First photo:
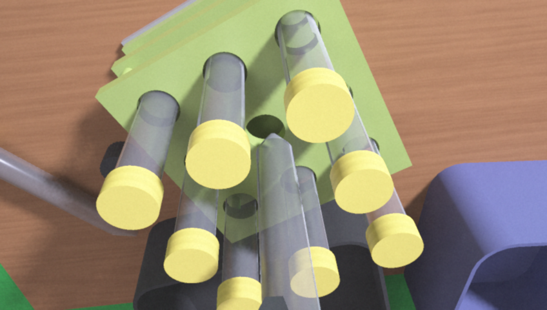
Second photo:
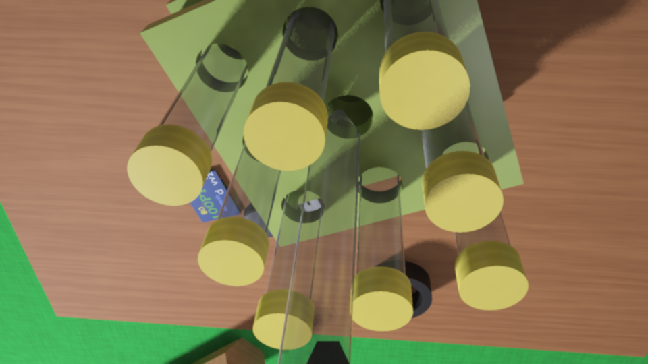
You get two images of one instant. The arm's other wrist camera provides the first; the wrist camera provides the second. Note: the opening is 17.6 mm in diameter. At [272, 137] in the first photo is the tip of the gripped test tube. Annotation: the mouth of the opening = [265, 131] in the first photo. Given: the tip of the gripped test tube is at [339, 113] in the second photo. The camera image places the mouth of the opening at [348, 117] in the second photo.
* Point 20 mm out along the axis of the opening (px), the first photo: [267, 159]
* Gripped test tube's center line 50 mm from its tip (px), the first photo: [280, 211]
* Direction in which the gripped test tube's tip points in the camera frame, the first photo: [-0.07, -0.55, 0.83]
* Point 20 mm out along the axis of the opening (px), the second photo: [345, 150]
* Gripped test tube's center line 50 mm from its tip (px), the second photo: [328, 219]
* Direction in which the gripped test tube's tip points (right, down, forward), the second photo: [0.07, -0.66, 0.75]
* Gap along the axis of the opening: 1.4 mm
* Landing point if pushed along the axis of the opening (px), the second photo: [339, 111]
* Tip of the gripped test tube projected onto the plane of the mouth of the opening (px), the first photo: [272, 135]
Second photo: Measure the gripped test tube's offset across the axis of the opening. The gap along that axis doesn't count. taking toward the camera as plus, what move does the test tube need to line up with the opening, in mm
-2.0 mm
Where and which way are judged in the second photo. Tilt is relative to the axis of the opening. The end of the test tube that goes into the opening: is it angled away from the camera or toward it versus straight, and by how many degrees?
Toward the camera, 4.0°
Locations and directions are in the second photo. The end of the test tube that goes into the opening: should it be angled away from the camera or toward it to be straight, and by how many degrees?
Away from the camera, 4.0°
